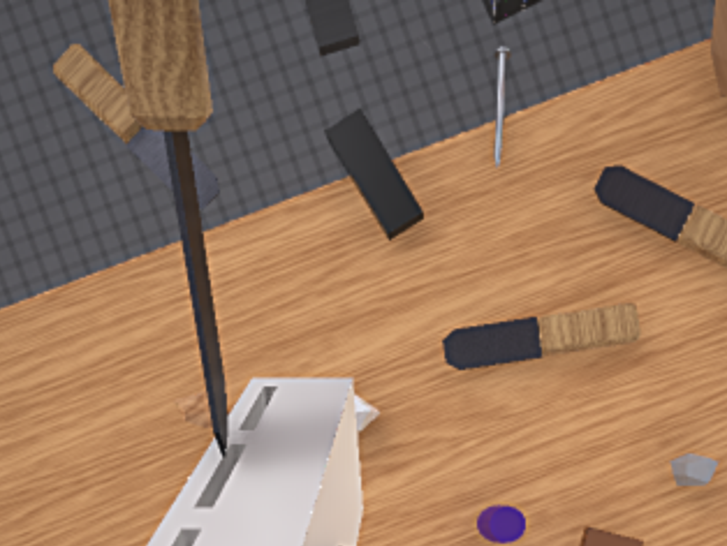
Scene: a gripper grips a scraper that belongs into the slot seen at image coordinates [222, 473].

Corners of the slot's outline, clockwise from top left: (230, 444), (246, 444), (212, 508), (193, 508)
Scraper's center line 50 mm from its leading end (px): (185, 187)
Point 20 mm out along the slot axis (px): (202, 380)
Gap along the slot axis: 1.1 mm
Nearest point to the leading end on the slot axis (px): (221, 469)
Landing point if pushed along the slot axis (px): (226, 446)
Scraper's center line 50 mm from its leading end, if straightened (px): (173, 187)

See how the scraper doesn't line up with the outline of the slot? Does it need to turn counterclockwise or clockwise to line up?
clockwise

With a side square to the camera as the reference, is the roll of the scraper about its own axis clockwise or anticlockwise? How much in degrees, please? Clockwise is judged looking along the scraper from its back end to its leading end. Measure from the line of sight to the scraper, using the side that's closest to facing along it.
Clockwise, 6 deg

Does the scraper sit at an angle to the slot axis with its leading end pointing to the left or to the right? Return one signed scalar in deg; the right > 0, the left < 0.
-2

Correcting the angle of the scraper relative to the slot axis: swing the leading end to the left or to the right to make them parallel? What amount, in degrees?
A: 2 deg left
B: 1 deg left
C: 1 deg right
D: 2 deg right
D

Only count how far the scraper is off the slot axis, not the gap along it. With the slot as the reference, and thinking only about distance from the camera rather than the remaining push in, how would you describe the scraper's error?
Further from the camera than the target

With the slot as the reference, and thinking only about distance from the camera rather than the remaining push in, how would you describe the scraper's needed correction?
Closer to the camera
